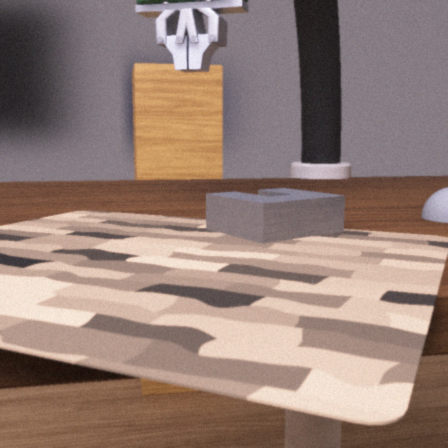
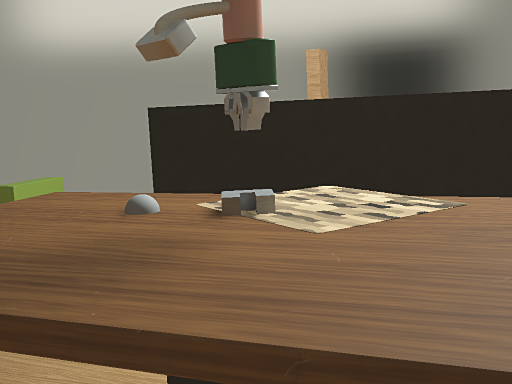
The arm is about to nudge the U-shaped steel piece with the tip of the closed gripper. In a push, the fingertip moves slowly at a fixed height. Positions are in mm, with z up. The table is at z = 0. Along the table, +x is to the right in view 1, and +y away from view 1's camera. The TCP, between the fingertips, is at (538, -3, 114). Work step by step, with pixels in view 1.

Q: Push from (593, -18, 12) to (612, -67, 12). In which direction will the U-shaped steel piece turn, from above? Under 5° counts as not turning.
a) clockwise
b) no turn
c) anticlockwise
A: Center of mass: (276, 213)
Path: (261, 200) to (293, 209)
Looking along the push, its line passes 19 mm left of the center of mass.
Pushing on the left turns it clockwise.
Answer: a
